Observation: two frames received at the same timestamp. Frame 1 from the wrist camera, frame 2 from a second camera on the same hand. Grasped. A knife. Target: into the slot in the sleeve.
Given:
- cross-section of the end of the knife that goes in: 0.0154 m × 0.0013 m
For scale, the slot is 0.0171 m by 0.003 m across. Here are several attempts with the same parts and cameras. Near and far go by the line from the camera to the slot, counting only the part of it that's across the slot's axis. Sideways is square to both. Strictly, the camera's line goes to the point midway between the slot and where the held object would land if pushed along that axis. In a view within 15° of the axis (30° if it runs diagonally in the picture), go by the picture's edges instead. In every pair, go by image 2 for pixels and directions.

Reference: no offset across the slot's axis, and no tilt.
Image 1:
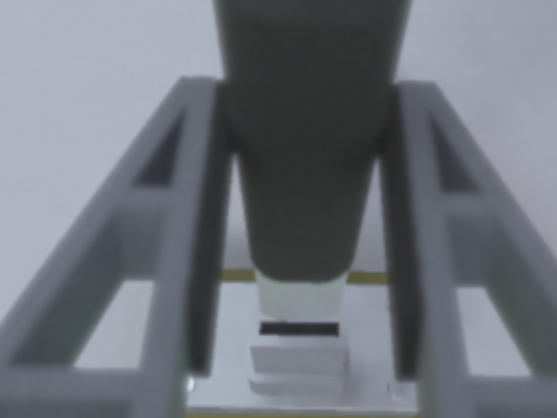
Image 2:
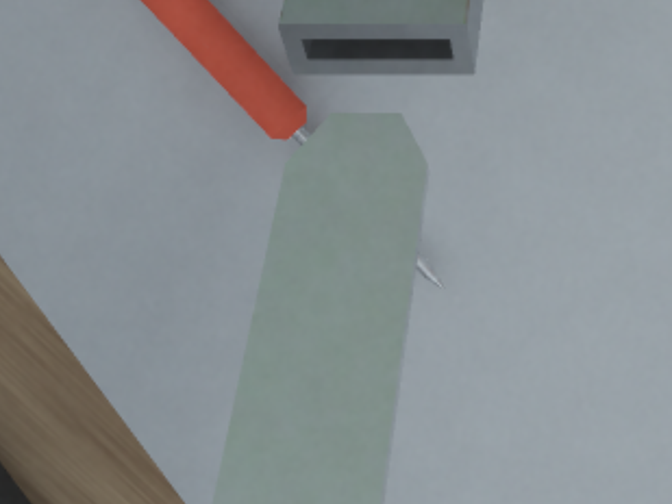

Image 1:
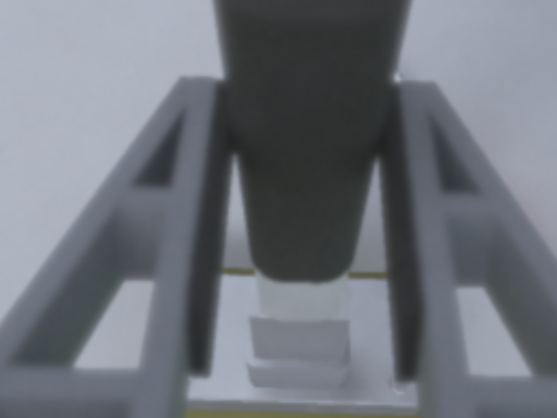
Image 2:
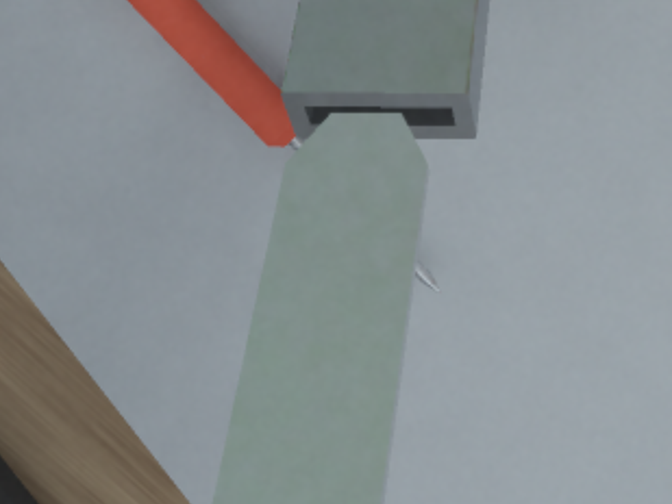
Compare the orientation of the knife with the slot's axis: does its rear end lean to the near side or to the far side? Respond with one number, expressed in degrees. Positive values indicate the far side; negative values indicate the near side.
-3

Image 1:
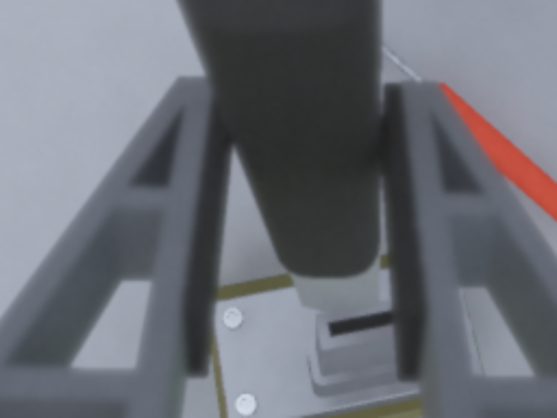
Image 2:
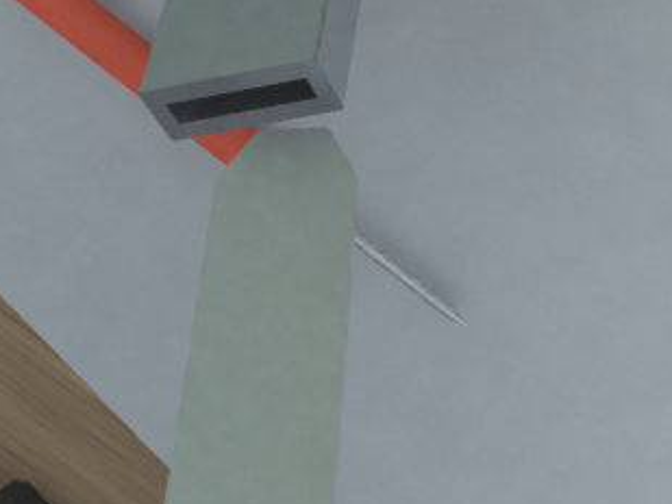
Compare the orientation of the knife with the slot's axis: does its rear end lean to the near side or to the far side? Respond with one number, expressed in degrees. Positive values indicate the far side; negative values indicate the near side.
-2

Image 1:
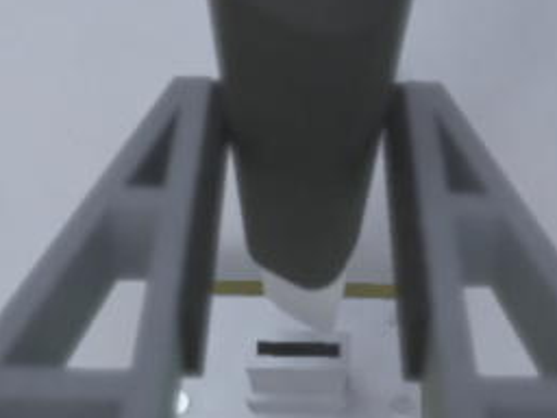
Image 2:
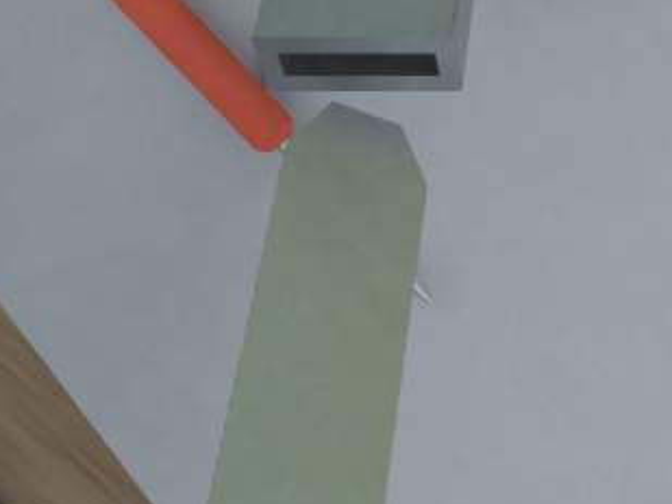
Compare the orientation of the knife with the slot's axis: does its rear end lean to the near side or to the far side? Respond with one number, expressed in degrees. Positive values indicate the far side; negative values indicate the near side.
0

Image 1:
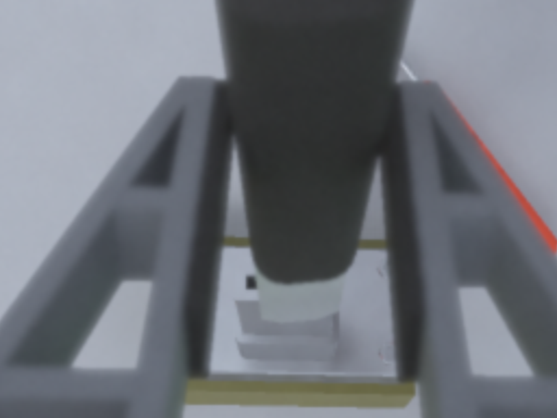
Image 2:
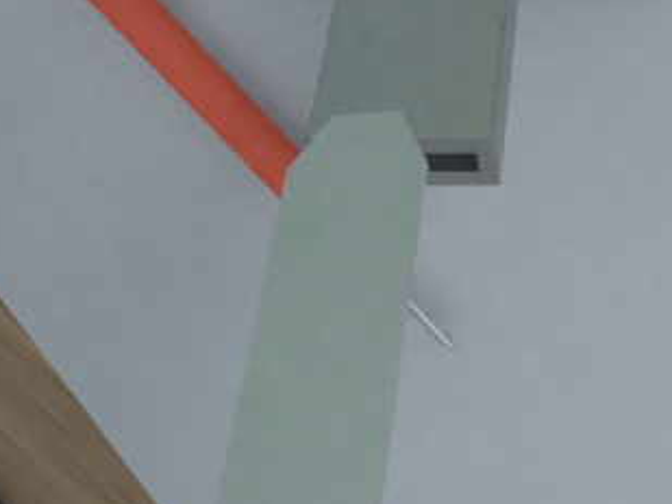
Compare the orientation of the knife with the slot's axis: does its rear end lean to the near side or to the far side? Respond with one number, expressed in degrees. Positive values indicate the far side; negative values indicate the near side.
0
